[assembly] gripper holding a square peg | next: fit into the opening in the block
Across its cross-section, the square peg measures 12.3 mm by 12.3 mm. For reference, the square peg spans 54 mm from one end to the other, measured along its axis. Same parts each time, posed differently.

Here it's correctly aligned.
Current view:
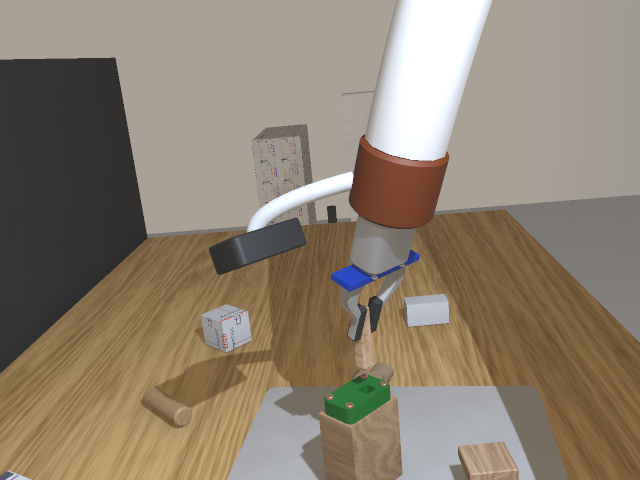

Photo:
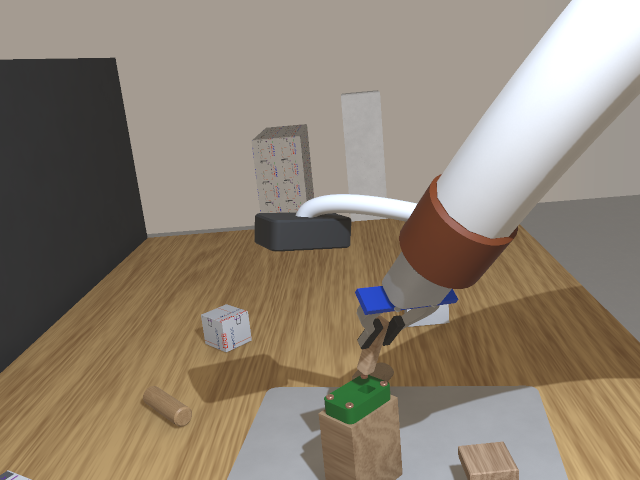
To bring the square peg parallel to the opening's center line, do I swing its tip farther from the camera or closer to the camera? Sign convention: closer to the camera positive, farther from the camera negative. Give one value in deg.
+13

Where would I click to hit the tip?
(365, 369)

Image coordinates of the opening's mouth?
(366, 389)

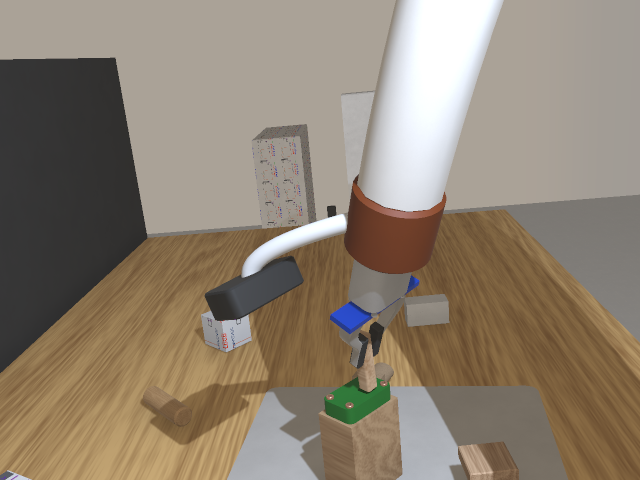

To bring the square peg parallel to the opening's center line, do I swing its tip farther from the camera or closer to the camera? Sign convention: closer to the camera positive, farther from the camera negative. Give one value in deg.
+8

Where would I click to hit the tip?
(368, 387)

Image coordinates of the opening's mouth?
(366, 389)

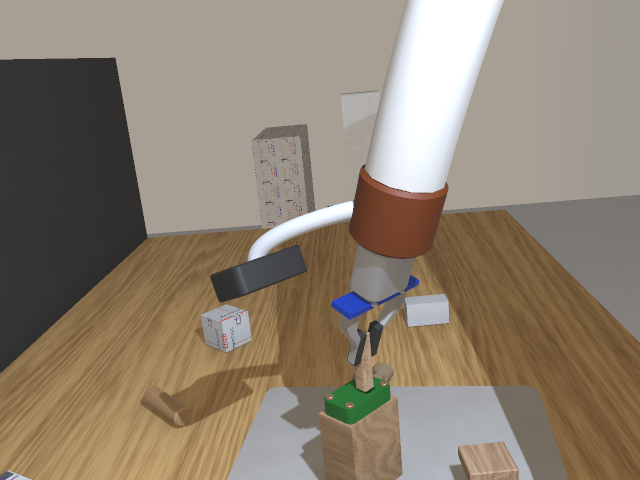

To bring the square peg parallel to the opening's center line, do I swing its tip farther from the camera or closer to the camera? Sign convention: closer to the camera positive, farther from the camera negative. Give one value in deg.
+5

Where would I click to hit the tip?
(364, 387)

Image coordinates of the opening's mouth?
(366, 389)

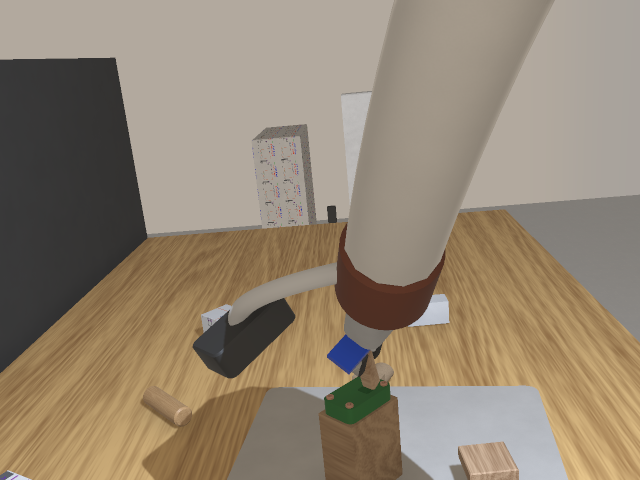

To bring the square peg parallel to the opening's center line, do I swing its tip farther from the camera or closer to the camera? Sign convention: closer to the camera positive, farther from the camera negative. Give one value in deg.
+26

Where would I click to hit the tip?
(371, 382)

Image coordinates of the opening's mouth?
(366, 389)
